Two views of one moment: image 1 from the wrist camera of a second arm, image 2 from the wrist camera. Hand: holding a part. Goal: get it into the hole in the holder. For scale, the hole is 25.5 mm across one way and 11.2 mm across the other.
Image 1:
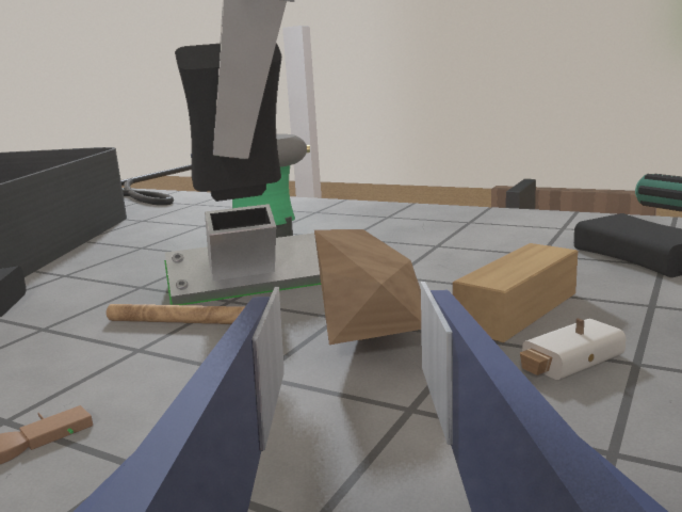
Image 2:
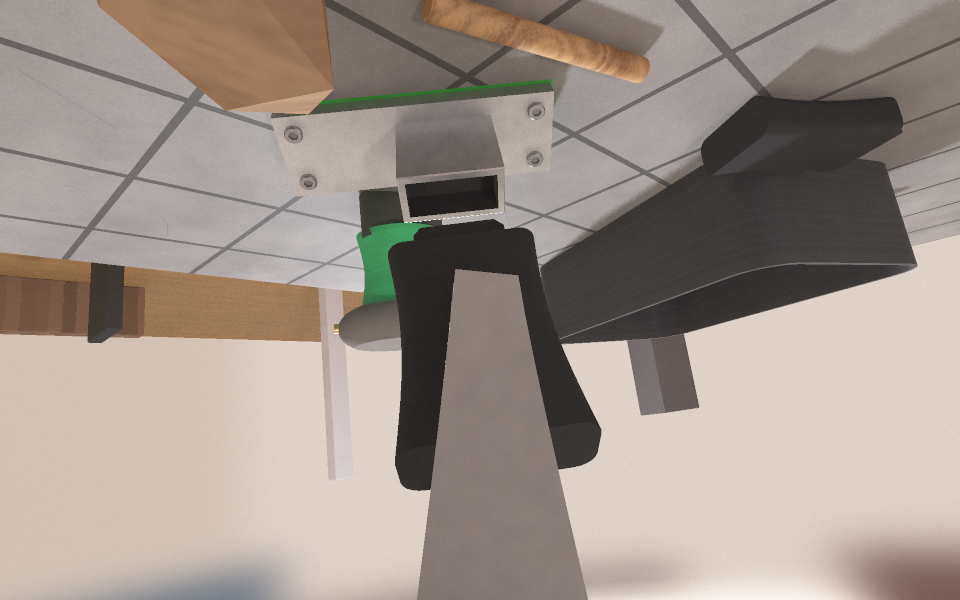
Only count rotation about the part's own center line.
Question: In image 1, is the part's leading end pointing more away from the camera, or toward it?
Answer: Away

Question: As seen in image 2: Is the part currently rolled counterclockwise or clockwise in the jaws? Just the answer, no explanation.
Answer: Counterclockwise

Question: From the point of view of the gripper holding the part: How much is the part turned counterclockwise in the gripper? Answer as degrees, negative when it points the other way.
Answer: 11

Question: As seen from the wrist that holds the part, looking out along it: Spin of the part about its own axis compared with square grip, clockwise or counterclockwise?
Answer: Counterclockwise
